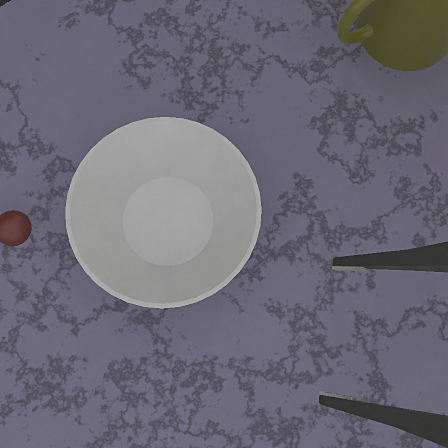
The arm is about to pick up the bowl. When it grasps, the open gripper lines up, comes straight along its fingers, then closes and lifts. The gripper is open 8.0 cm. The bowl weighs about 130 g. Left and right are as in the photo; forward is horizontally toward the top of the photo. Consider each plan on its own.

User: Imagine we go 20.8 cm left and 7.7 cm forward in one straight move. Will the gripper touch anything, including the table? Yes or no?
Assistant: No

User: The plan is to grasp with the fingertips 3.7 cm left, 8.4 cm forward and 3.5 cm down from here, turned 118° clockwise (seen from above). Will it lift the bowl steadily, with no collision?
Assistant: No.

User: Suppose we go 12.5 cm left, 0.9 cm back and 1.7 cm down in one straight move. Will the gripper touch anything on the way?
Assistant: No
